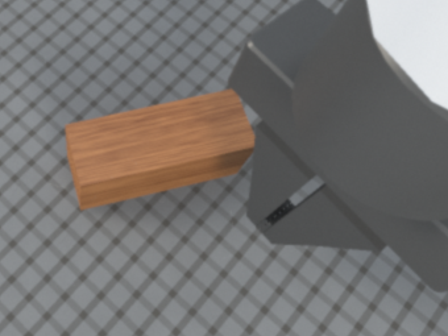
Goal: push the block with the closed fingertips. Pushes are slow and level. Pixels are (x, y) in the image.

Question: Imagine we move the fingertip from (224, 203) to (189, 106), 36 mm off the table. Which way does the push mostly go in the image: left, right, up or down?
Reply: up

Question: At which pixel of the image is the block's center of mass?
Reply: (155, 150)

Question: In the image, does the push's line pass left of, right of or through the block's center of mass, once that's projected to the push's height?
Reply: Right of it

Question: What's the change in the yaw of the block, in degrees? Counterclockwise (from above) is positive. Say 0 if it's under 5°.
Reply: 46
